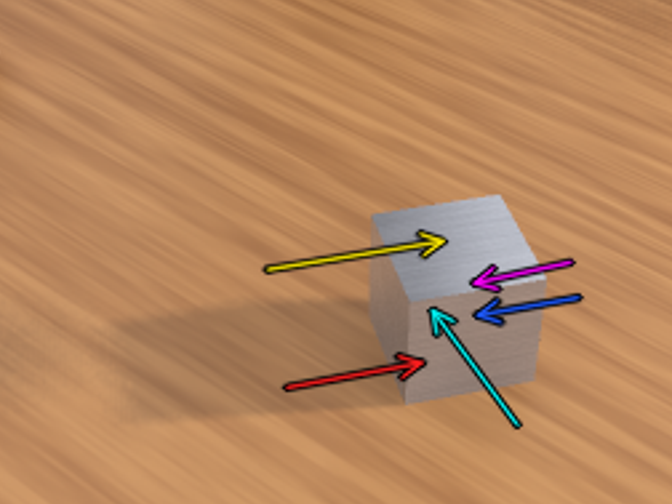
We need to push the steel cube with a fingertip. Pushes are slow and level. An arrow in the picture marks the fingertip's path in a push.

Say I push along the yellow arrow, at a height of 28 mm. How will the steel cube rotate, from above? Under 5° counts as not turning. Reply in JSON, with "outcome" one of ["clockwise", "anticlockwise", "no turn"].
{"outcome": "clockwise"}
